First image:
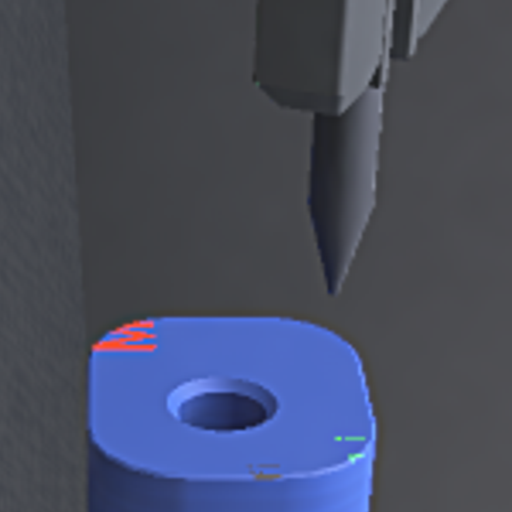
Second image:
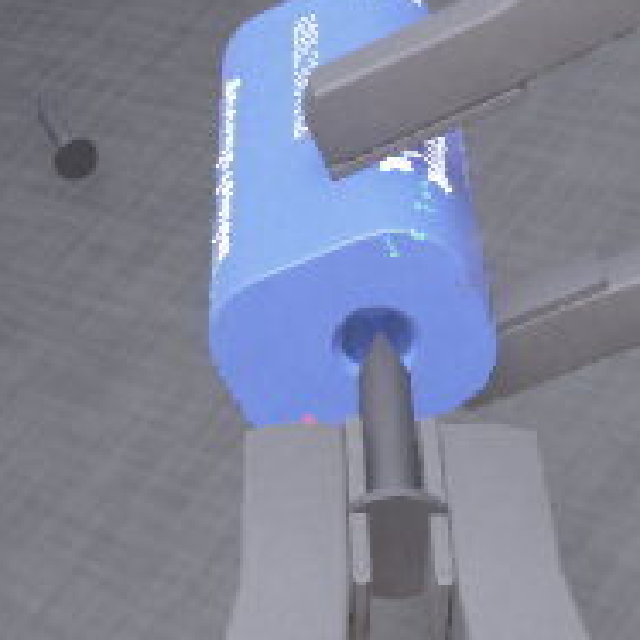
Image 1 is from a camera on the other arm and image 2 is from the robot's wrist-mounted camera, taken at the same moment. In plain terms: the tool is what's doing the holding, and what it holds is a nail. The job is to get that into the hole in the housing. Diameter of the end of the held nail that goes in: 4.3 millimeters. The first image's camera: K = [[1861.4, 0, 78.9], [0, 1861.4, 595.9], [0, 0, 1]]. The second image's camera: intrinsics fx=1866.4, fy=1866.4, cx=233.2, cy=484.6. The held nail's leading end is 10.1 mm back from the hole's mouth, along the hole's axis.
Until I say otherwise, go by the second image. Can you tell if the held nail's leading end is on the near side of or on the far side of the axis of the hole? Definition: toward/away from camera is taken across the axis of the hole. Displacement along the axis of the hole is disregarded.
Near side
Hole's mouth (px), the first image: [222, 403]
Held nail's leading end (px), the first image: [333, 293]
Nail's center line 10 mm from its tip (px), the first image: [344, 151]
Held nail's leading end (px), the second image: [380, 334]
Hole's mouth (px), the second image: [376, 343]
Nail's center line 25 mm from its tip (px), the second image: [394, 525]
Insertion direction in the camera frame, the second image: [0.02, -0.61, 0.79]
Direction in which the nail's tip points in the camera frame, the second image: [0.02, -0.61, 0.79]
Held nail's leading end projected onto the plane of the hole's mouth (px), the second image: [375, 271]
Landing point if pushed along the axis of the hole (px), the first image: [323, 423]
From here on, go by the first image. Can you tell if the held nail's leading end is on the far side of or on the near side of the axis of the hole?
Near side
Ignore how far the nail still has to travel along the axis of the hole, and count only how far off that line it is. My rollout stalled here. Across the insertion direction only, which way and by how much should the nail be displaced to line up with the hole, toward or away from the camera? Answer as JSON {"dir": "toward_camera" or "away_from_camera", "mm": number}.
{"dir": "away_from_camera", "mm": 2}
